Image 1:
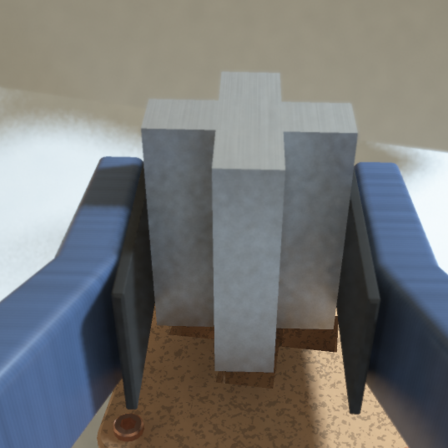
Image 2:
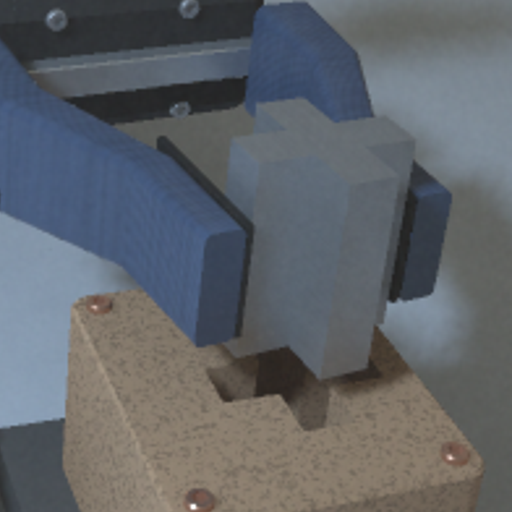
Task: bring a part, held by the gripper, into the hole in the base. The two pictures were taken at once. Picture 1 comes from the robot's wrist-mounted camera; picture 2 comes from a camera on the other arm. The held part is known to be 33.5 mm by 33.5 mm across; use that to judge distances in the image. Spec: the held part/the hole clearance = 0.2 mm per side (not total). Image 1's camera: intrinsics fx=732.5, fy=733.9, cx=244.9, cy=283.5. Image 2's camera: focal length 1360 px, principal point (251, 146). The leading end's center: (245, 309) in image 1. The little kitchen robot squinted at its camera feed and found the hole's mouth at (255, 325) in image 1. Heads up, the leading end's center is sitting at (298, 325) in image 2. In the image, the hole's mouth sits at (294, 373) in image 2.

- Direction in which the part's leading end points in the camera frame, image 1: [-0.02, 0.77, 0.63]
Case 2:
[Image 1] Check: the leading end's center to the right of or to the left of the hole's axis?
Left
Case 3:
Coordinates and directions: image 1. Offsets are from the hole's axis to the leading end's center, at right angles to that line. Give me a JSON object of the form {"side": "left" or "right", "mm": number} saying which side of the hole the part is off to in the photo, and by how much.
{"side": "left", "mm": 2.1}
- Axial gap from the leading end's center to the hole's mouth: 8.0 mm
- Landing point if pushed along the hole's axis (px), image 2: (293, 359)
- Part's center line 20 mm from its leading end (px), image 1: (247, 224)
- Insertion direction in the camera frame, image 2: [-0.11, 0.89, 0.44]
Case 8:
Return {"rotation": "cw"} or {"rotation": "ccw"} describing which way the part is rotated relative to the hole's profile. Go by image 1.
{"rotation": "ccw"}
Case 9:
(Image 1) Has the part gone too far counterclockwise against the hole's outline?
Yes
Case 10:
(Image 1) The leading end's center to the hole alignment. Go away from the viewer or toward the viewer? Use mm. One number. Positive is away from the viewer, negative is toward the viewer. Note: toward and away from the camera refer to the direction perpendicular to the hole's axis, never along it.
4.2
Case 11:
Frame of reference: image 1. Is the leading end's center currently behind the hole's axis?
No
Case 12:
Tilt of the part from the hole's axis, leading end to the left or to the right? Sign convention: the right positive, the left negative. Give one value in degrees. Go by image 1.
0
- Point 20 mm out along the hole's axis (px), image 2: (307, 286)
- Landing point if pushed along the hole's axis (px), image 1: (244, 338)
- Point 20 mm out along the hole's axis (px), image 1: (258, 247)
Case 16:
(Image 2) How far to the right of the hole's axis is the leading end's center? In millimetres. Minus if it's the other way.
-0.7
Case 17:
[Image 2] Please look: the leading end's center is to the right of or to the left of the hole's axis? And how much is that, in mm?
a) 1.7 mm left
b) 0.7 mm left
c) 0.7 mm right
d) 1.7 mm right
b
